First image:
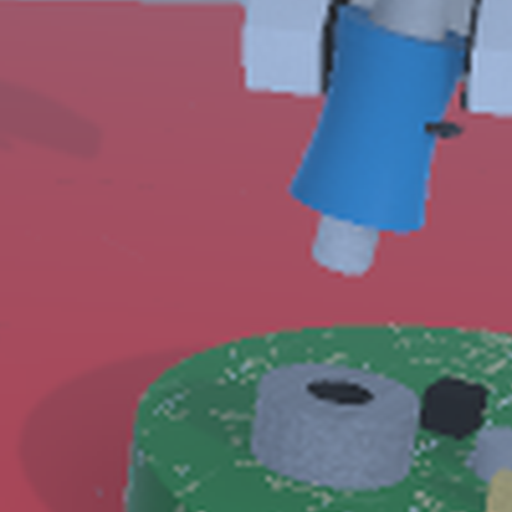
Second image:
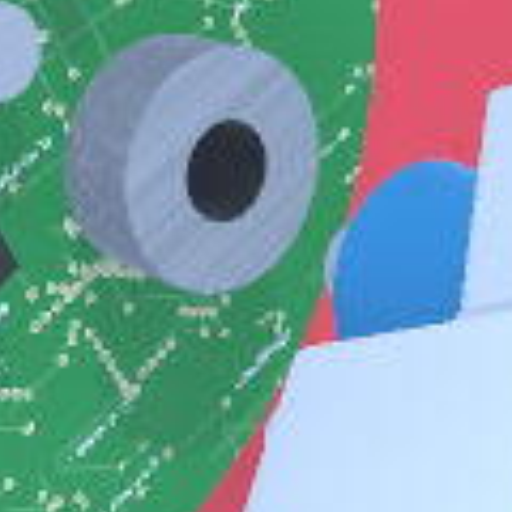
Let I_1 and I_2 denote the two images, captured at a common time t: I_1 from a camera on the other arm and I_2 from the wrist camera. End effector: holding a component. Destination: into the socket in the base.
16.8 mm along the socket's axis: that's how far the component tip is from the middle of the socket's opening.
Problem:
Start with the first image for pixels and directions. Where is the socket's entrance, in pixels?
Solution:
[340, 392]
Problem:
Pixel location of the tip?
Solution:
[339, 263]
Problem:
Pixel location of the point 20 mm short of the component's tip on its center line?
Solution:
[379, 123]
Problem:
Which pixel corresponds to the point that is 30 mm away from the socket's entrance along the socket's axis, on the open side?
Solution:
[371, 177]
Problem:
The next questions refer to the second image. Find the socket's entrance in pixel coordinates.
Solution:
[227, 171]
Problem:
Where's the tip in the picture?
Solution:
[359, 264]
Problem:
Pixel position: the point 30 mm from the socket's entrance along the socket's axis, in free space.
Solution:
[489, 246]
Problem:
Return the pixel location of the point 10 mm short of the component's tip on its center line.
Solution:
[444, 285]
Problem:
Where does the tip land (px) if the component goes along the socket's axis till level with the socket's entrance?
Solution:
[226, 221]
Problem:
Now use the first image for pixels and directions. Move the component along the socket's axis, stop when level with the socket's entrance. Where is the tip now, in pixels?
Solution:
[322, 380]
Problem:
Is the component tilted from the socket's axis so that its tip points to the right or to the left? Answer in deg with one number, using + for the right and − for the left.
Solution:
-7
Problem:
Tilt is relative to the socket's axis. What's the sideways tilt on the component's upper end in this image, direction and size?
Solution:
Right, 7°
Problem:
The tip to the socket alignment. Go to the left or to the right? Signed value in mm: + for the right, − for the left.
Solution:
2.5
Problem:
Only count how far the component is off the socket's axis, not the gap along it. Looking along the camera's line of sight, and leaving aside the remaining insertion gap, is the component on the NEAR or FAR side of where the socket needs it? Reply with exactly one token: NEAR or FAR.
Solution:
FAR
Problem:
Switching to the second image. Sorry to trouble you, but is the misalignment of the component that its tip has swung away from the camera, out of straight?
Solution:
Yes
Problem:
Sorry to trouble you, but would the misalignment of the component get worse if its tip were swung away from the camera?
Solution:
Yes
